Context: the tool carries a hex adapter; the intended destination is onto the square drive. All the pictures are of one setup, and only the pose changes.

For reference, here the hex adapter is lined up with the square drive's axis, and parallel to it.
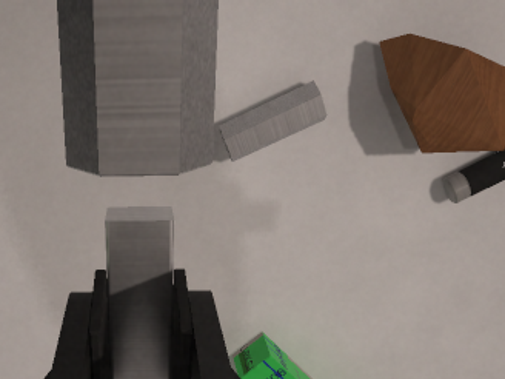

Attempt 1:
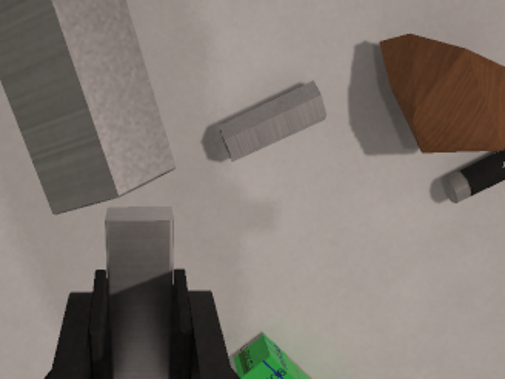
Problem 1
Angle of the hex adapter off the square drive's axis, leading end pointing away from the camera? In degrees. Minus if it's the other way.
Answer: 0

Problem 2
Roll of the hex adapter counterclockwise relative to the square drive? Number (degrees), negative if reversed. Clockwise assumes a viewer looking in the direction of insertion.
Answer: -21

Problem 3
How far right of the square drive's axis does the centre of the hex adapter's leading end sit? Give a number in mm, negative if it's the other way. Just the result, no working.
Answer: -4

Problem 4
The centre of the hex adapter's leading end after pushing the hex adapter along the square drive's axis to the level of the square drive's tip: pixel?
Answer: (111, 214)

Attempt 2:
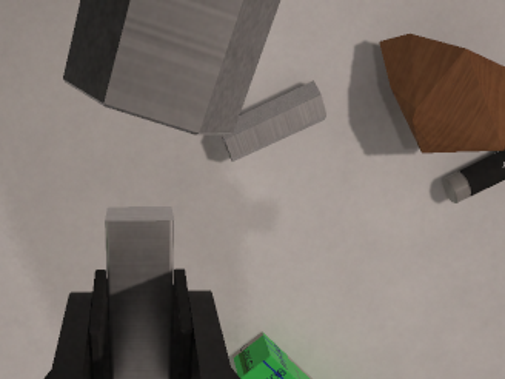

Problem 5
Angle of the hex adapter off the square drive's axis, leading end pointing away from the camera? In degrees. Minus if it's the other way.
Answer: 4

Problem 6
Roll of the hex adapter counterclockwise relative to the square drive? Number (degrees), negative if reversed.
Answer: 1

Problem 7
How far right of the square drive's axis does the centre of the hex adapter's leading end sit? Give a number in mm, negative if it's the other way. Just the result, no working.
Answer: 1

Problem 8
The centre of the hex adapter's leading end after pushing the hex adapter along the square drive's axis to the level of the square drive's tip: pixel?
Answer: (149, 237)

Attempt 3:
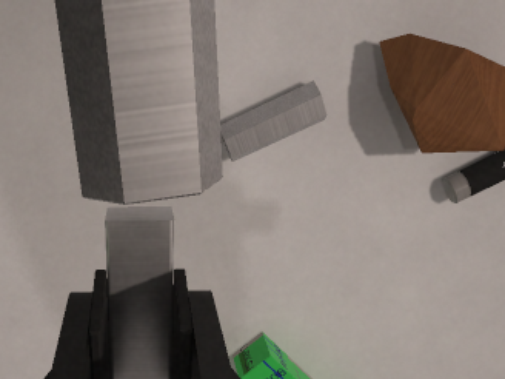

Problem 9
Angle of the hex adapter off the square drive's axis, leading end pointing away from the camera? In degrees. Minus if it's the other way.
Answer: 0

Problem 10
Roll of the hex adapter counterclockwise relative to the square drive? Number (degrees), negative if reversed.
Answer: 7

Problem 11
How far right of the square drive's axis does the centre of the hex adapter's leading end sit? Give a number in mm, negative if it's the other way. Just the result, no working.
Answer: 2

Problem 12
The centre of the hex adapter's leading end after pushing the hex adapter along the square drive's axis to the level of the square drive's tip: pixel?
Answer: (153, 211)

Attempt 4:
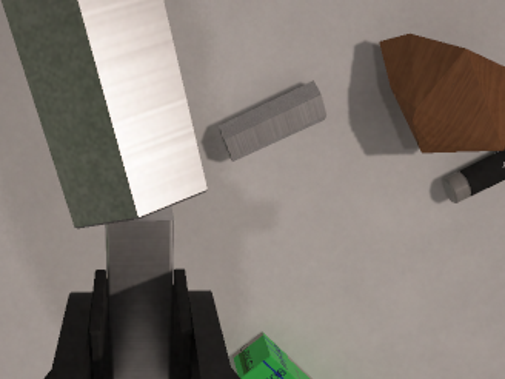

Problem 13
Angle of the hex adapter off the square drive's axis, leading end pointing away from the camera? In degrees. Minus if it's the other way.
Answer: -1

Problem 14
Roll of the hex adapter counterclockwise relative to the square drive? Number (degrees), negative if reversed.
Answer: 28

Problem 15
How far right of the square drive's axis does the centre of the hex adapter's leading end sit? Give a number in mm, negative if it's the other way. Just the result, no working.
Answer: 0

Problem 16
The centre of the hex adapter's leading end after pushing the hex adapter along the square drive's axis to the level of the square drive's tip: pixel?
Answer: (141, 221)

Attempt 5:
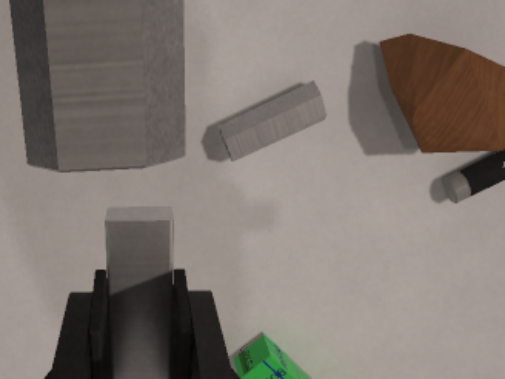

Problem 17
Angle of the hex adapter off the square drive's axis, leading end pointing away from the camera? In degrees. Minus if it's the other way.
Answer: -1

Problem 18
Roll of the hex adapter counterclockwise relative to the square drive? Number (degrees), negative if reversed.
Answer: 0

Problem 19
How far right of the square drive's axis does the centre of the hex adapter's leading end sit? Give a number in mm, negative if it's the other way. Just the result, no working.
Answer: -4

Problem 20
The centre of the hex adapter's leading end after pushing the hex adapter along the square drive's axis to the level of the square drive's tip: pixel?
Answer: (108, 225)

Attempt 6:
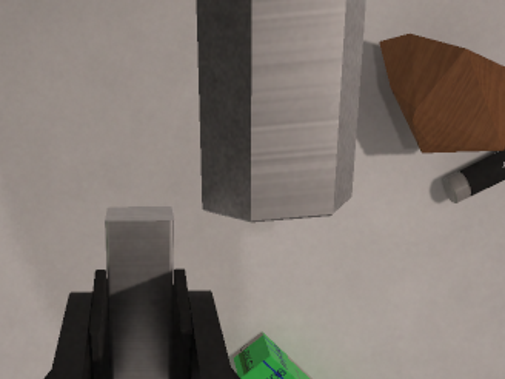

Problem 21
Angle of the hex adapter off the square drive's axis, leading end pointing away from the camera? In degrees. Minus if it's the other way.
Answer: 1

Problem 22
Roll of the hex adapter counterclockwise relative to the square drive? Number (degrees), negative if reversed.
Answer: 1

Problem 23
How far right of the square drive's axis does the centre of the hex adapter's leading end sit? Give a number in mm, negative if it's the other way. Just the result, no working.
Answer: 19

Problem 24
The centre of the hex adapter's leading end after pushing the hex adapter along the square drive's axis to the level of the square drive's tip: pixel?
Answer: (275, 216)

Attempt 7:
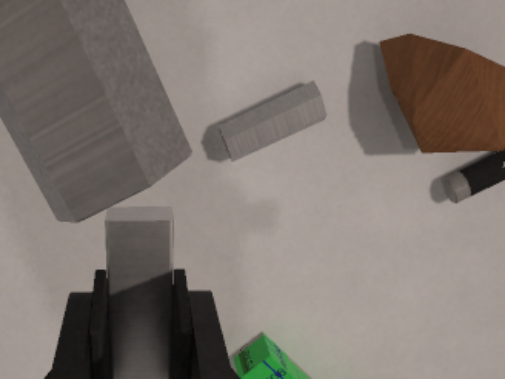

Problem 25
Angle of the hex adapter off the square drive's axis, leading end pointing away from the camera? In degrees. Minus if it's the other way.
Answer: -2

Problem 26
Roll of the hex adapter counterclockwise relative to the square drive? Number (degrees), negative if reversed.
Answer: -8

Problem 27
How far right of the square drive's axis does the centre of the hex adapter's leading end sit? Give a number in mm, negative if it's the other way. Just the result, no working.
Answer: -2

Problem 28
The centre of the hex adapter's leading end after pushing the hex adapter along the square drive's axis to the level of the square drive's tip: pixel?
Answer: (124, 223)
